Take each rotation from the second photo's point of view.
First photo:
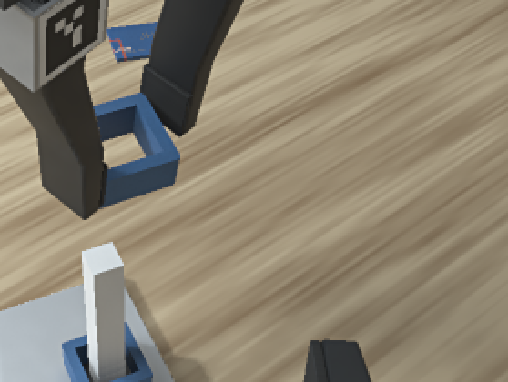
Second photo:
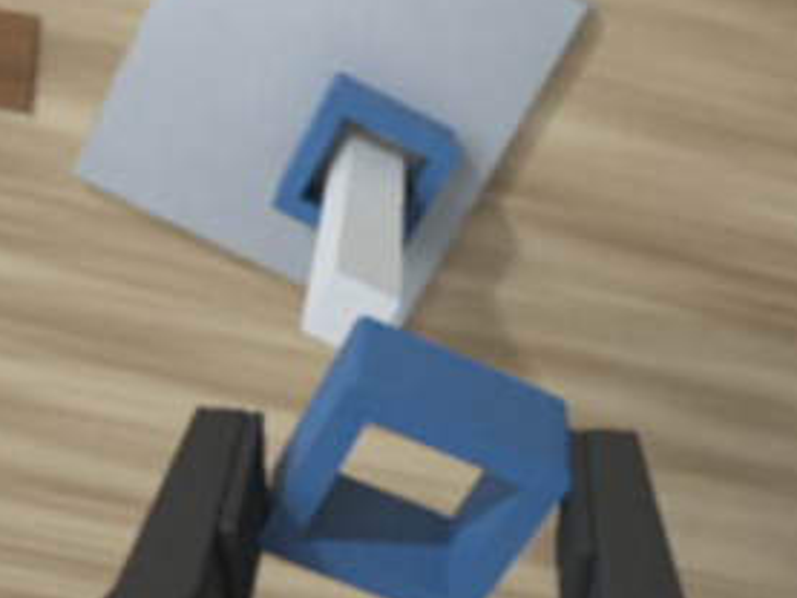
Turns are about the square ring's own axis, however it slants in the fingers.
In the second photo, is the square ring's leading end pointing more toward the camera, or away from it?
Away

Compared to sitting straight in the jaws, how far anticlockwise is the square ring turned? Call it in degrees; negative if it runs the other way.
-24

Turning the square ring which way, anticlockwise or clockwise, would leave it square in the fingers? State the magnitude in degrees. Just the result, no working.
24 degrees anticlockwise

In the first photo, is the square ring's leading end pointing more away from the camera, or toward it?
Away
